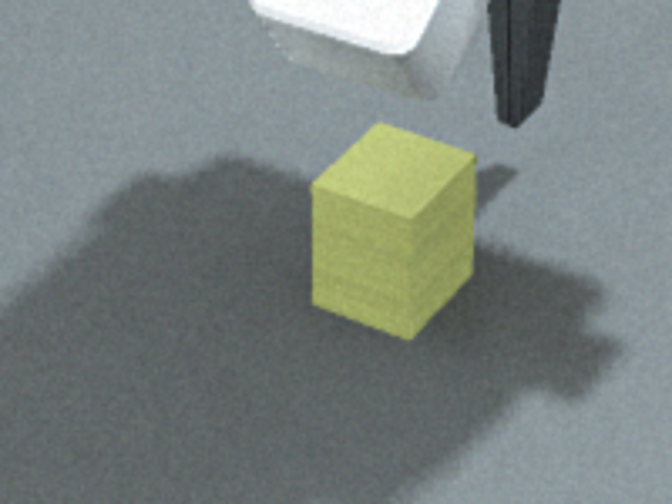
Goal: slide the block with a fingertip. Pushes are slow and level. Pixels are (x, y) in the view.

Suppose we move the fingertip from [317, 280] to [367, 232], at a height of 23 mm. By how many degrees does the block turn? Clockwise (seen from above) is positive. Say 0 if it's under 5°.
0
